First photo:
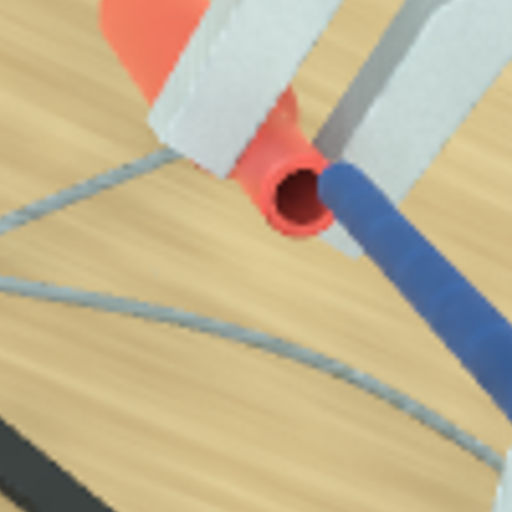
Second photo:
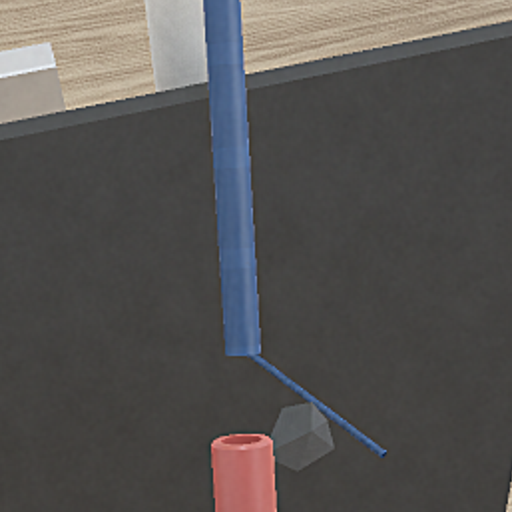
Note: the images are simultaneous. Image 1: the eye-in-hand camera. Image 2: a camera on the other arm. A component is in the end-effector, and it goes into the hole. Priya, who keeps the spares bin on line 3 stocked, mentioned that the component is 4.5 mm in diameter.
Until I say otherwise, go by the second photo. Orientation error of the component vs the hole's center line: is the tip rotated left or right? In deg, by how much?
0°
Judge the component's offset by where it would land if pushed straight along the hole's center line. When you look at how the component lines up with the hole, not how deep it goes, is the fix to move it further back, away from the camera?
Yes
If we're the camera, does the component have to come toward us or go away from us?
away from us
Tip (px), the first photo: (341, 186)
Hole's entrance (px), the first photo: (303, 197)
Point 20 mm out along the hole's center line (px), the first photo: (341, 243)
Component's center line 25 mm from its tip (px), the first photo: (396, 246)
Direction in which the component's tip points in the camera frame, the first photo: [-0.31, -0.15, 0.94]
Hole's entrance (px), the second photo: (241, 439)
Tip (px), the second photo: (243, 353)
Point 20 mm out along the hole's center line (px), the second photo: (232, 287)
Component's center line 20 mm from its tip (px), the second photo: (233, 191)
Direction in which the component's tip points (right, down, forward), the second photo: [0.06, 0.98, 0.17]
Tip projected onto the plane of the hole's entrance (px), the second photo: (248, 445)
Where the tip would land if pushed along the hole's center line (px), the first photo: (318, 161)
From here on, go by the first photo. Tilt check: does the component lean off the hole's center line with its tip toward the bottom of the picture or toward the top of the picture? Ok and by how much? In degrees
0°
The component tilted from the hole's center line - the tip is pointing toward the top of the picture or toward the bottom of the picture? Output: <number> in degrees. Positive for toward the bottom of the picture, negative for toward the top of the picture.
0
